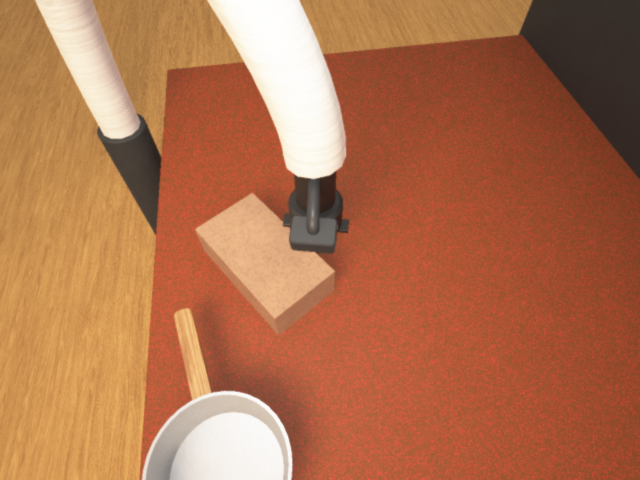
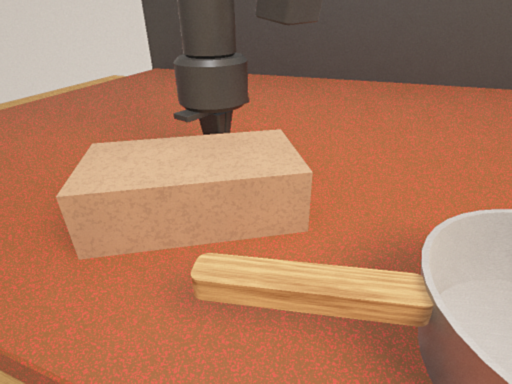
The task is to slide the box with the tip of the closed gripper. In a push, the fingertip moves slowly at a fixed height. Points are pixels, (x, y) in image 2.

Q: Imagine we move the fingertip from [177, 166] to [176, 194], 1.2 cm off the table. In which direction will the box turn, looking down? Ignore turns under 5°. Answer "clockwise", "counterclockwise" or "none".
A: counterclockwise
